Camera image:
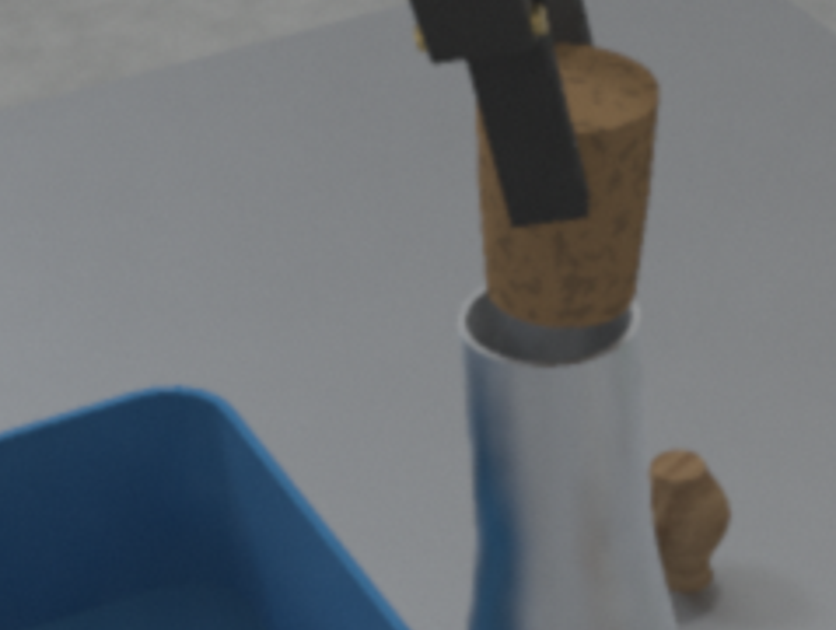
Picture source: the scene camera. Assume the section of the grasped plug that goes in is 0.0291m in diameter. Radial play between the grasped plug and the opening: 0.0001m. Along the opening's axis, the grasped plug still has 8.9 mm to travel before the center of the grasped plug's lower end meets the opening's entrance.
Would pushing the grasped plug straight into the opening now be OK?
No. Swing the grasped plug's top 5° left, pivoting on its leading end. Shift the grasped plug 2 mm left and 5 mm farther from the camera. Then push it straight in.
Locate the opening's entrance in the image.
(548, 317)
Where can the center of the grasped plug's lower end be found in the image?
(560, 287)
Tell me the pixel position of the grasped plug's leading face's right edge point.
(635, 288)
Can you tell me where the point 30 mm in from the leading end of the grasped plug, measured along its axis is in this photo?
(565, 137)
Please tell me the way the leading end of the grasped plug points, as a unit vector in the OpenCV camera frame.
[0.05, 0.90, 0.44]
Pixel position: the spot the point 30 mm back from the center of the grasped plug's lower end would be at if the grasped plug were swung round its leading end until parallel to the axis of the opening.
(550, 136)
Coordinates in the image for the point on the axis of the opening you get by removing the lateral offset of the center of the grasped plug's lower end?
(545, 274)
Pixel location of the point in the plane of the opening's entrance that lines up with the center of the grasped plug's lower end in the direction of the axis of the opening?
(563, 330)
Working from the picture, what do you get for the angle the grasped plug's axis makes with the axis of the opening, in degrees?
5°
